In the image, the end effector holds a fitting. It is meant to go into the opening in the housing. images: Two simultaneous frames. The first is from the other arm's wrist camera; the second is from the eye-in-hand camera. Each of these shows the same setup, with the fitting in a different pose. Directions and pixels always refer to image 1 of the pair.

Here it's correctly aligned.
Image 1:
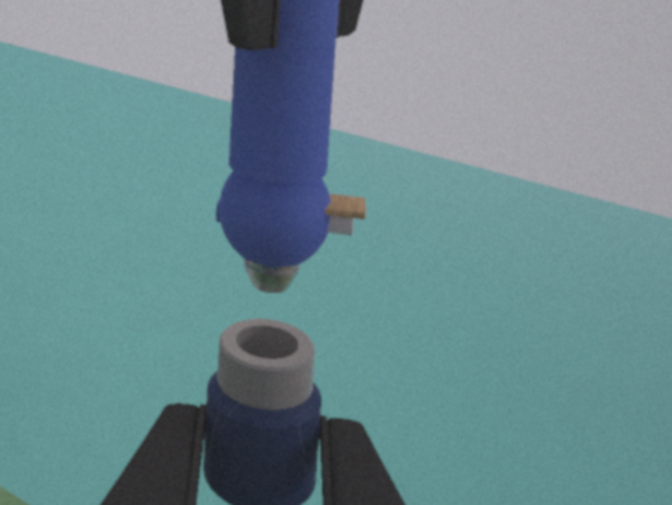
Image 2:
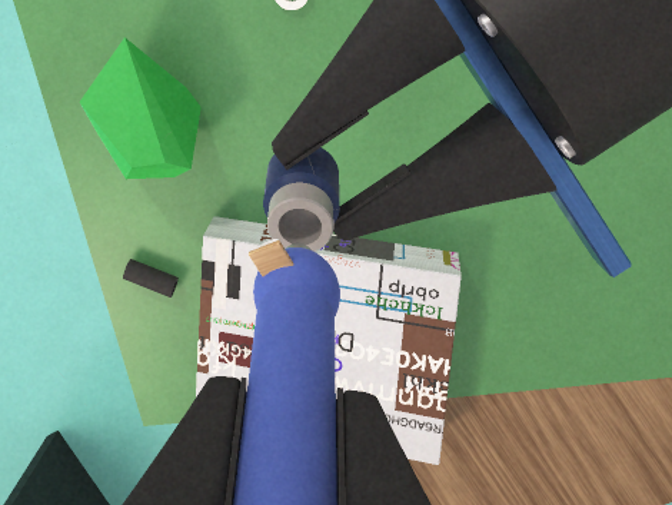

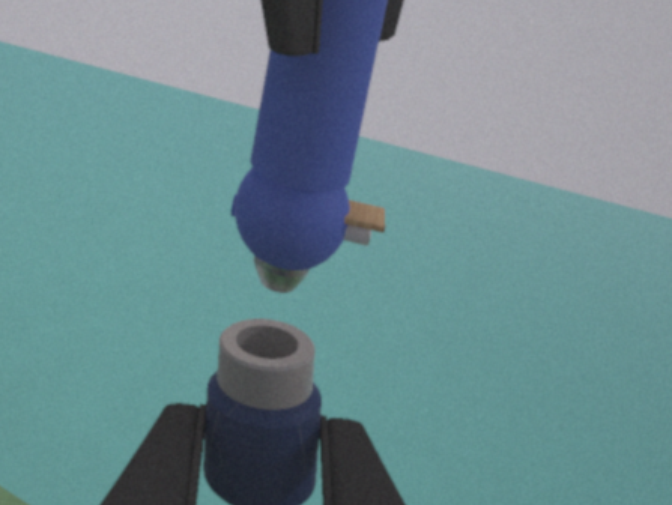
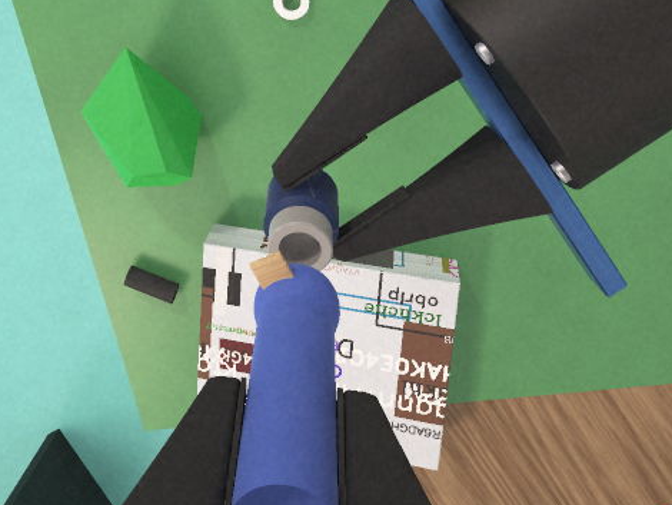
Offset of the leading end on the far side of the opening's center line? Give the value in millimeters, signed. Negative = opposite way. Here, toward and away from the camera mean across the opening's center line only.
-0.8
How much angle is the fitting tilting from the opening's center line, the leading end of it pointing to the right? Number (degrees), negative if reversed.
-7
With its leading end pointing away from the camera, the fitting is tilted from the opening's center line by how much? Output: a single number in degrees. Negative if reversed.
4
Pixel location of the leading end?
(277, 282)
